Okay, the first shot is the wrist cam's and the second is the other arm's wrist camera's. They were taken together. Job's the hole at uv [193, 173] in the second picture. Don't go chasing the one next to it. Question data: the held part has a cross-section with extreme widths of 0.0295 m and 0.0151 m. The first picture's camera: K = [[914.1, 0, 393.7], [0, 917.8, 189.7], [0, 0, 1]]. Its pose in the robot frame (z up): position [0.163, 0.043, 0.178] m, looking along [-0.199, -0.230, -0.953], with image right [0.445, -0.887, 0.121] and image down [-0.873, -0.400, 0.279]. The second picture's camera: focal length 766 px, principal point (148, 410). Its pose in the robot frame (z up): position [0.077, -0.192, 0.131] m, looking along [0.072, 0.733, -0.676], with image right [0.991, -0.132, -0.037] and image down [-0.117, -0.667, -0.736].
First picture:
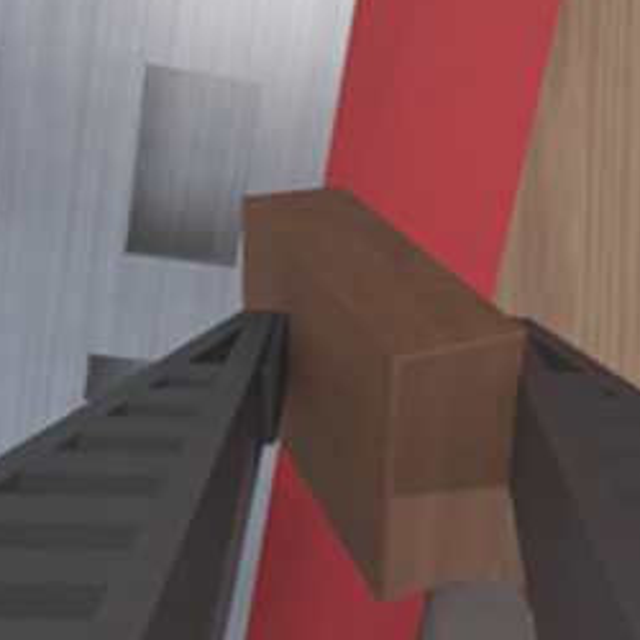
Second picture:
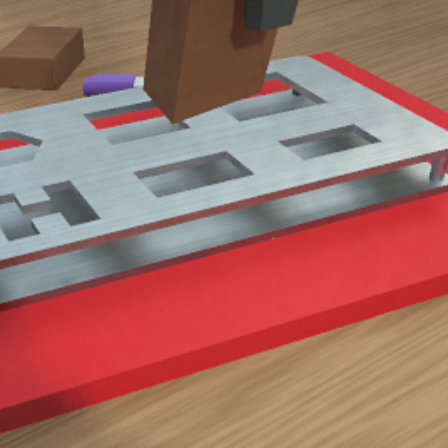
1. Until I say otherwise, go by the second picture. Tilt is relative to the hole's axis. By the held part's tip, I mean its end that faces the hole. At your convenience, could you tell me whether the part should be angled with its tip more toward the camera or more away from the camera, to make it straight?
Toward
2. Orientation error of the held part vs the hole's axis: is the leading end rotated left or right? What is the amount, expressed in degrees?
Left, 8°
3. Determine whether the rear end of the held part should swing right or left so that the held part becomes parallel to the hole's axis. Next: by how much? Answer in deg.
Left, 8°
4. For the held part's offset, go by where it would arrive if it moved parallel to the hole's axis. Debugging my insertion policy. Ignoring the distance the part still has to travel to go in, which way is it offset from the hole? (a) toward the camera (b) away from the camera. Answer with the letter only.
a
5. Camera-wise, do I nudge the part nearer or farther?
farther
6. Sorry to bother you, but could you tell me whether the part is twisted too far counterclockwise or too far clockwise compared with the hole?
Counterclockwise
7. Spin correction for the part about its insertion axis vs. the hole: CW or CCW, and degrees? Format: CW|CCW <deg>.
CW 9
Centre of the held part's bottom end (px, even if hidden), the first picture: (291, 284)
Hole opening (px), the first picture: (192, 169)
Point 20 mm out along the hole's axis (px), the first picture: (181, 203)
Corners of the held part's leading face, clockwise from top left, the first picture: (244, 197), (338, 187), (333, 362), (244, 380)
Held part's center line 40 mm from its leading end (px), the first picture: (419, 433)
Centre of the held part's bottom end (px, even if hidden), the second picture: (202, 92)
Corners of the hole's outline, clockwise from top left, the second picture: (132, 172), (226, 150), (255, 174), (157, 198)
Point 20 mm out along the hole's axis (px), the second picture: (193, 111)
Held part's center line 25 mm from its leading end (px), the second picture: (218, 7)
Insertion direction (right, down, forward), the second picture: [0.04, 0.74, 0.68]
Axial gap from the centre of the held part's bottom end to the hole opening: 0.0325 m
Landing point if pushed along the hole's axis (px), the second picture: (201, 200)
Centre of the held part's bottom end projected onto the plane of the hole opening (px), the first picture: (288, 216)
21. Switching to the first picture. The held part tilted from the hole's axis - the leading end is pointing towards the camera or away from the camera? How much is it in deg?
Towards, 1°
